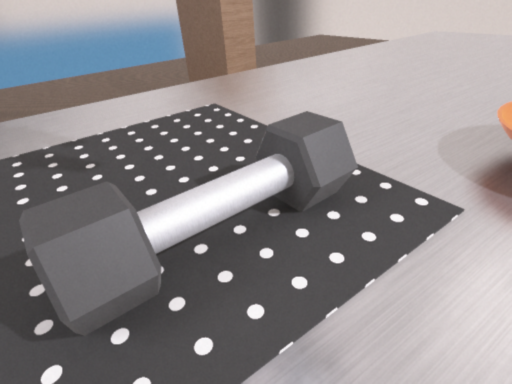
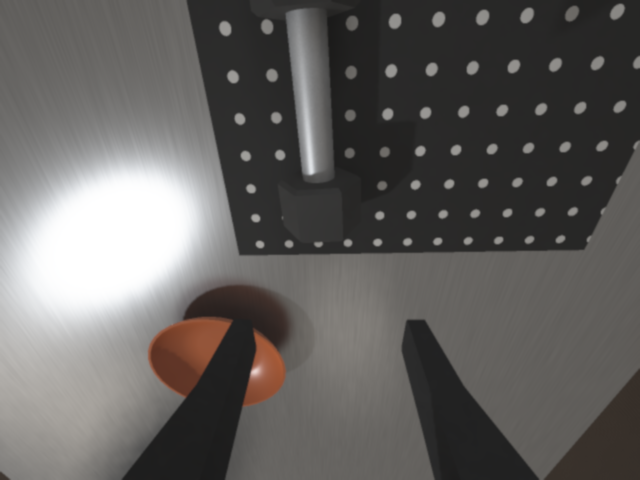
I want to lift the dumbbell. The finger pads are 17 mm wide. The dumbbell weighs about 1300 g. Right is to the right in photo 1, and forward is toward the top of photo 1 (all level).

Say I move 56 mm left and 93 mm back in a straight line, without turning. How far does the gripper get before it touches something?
All the way
